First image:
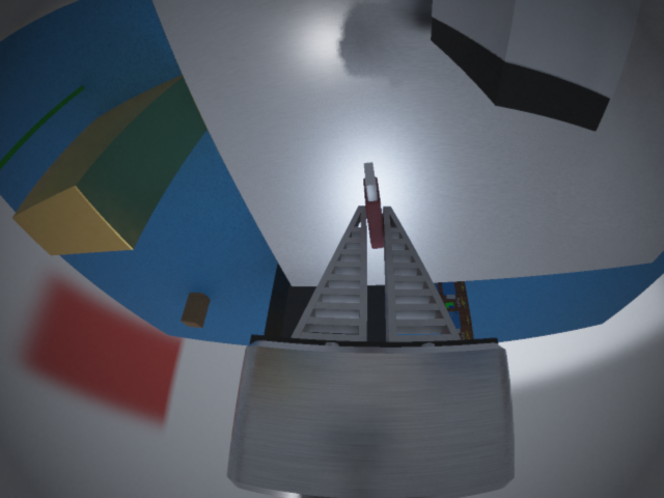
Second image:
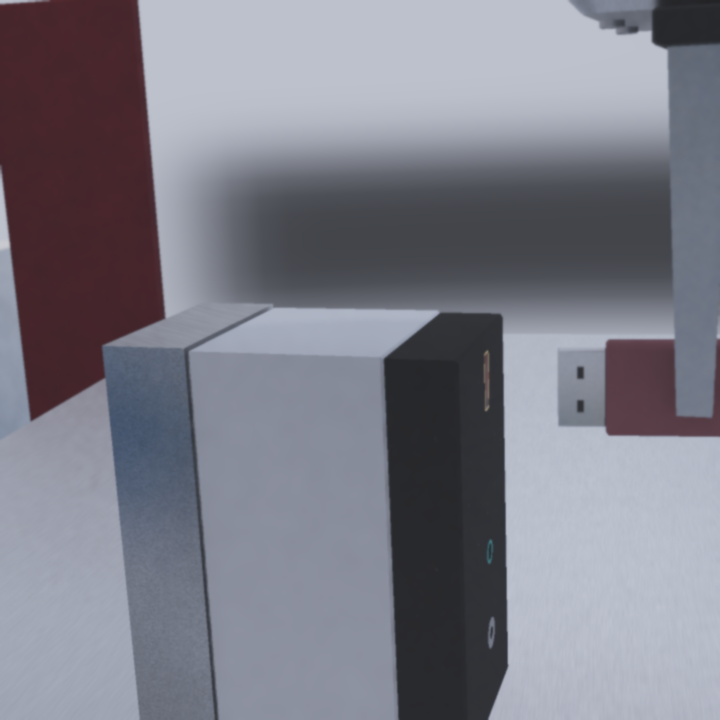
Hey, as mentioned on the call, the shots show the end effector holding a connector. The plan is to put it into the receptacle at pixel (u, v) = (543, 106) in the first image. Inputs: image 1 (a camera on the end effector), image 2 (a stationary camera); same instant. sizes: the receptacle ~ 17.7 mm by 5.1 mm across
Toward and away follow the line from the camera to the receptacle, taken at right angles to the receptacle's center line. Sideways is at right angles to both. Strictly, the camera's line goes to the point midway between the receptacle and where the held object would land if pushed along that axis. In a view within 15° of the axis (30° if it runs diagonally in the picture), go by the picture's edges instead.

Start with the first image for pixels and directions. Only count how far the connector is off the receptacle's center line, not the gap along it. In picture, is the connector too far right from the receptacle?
No

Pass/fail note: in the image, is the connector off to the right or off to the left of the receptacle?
Off to the left

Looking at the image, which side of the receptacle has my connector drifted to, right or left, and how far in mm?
Left, 76 mm

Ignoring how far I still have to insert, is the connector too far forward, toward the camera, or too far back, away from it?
It's too far forward.

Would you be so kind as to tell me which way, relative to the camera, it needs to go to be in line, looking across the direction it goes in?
Away from the camera

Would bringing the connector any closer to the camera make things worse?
Yes

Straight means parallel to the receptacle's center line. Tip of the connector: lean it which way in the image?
Right
